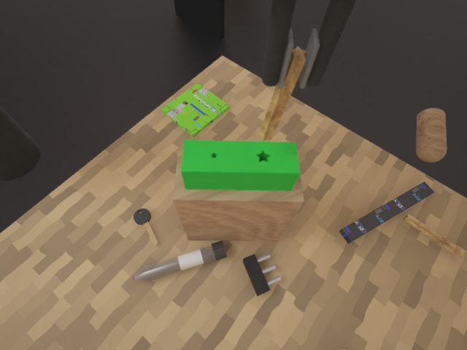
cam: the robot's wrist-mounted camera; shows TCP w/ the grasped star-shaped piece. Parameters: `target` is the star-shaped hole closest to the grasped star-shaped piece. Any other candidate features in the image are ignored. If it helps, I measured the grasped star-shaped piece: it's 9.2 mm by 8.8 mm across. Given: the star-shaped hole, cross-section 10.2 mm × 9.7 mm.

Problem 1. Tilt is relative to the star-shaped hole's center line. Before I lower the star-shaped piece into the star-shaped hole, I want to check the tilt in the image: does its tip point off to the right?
No

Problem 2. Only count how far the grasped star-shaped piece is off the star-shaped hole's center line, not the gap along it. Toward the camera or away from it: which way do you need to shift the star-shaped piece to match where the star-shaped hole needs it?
Toward

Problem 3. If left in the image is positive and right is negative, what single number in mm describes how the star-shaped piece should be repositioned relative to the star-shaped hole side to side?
-1.4 mm

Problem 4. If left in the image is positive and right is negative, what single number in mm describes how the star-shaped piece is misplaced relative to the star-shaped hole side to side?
+1.4 mm

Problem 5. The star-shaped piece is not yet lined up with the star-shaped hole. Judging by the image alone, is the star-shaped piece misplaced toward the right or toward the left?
Toward the left
